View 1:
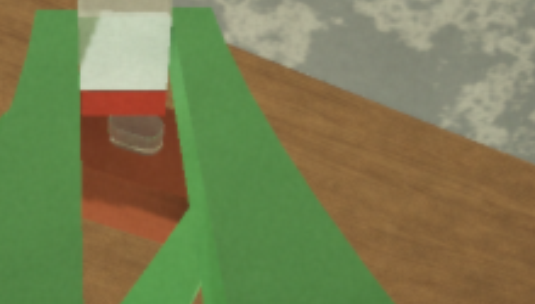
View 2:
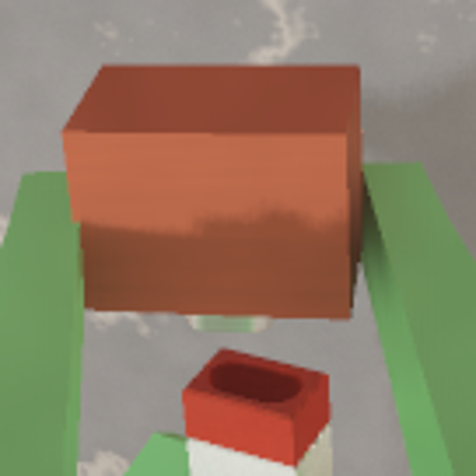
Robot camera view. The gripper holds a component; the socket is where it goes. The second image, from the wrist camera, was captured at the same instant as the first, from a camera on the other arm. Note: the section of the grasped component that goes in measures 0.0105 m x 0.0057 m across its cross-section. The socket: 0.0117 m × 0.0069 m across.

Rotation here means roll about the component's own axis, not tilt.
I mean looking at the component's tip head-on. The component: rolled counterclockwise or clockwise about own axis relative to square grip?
counterclockwise

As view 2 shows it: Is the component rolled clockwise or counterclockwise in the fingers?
clockwise

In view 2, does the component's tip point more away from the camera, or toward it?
away

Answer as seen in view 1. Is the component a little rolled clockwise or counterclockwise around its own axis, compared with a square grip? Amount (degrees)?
counterclockwise, 13 degrees
